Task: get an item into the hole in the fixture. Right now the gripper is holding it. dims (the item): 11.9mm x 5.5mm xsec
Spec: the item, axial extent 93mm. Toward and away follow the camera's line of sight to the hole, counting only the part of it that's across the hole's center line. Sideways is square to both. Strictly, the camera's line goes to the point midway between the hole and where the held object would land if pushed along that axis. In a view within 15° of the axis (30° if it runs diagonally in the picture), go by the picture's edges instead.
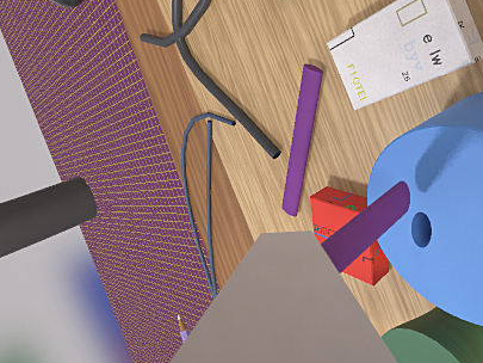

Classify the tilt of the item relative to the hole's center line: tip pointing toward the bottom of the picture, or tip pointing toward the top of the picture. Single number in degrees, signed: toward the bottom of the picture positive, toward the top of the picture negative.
-2
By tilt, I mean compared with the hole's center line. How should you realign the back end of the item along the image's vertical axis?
Tilt it up
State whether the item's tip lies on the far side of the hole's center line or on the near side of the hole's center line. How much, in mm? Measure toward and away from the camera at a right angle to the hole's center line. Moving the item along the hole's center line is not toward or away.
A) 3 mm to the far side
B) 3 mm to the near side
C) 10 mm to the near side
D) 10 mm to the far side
C
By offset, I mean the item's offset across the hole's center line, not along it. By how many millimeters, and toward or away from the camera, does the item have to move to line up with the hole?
10 mm away from the camera.
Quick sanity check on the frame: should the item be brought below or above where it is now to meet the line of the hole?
Below
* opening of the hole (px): [421, 230]
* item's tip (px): [402, 198]
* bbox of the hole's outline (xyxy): [411, 211, 431, 247]
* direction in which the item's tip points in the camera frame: [0.66, -0.31, 0.69]
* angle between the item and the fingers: 43 degrees
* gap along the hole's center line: 8 mm
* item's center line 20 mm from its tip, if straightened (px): [364, 227]
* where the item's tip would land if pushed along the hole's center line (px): [415, 187]
